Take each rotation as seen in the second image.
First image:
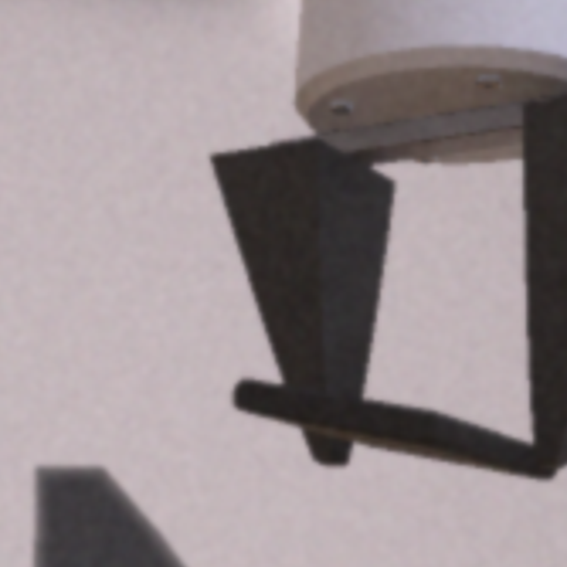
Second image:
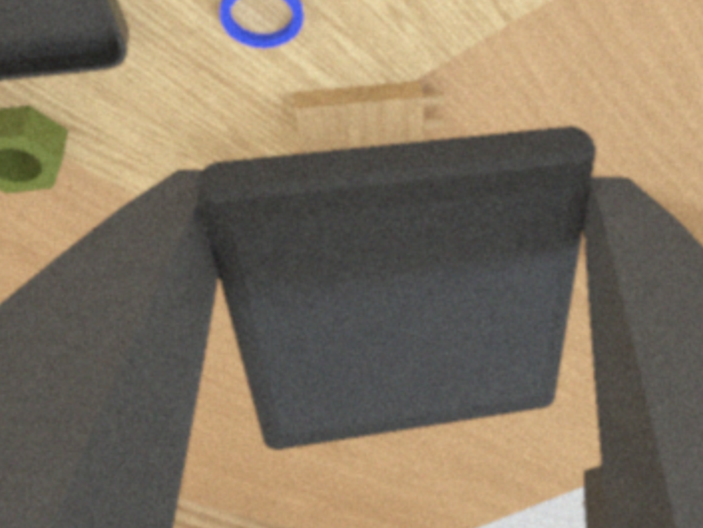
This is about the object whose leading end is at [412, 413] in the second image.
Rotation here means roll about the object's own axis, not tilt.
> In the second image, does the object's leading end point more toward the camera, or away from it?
away
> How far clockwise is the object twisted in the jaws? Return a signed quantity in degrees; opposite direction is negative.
-10
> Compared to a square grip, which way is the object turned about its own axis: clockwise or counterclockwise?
counterclockwise
